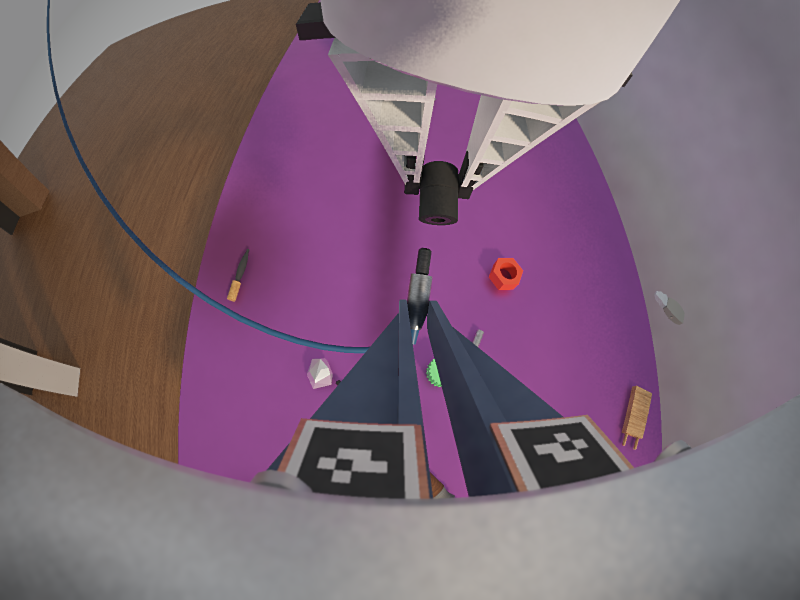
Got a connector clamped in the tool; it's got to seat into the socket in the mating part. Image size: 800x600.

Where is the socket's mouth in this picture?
(438, 220)

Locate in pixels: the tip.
(425, 248)

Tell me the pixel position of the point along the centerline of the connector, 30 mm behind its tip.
(414, 322)

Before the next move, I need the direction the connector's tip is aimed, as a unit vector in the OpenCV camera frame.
[0.14, -0.99, -0.01]

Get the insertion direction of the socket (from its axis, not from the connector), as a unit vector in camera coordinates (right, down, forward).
[0.05, -1.00, 0.03]

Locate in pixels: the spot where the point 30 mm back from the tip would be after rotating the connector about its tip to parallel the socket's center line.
(421, 322)

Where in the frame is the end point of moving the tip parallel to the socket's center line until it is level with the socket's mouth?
(426, 219)

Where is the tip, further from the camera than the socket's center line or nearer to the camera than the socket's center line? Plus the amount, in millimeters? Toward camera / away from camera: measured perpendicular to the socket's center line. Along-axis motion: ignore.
Nearer, 0.5 mm

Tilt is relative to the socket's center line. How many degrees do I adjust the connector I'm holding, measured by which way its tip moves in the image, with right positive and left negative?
-5°

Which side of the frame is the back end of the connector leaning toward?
Left
